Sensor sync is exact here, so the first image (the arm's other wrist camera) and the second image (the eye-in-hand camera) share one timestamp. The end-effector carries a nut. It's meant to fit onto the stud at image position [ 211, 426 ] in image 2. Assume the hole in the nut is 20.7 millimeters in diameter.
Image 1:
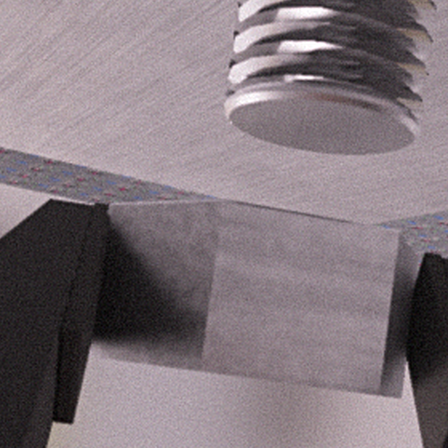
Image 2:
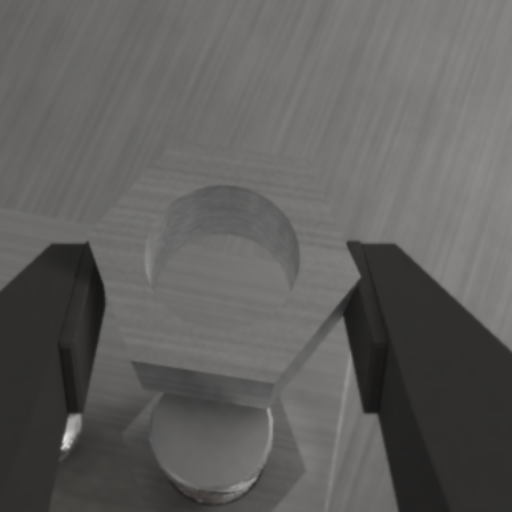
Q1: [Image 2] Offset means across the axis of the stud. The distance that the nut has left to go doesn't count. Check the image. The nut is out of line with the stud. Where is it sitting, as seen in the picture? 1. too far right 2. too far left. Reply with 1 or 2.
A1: 1

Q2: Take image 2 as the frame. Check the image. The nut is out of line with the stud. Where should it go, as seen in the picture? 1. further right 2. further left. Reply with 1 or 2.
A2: 2

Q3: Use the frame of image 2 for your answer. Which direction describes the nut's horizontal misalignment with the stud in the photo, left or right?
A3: Right

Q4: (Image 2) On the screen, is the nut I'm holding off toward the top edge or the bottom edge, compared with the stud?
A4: top

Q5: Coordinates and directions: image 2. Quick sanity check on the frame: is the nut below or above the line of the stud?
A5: Above

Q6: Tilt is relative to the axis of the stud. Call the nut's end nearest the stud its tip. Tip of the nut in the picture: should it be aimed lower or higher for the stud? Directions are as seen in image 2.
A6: higher

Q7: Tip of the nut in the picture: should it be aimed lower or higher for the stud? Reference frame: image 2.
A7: higher

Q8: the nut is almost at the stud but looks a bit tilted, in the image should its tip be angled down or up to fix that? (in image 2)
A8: its tip should be angled up.
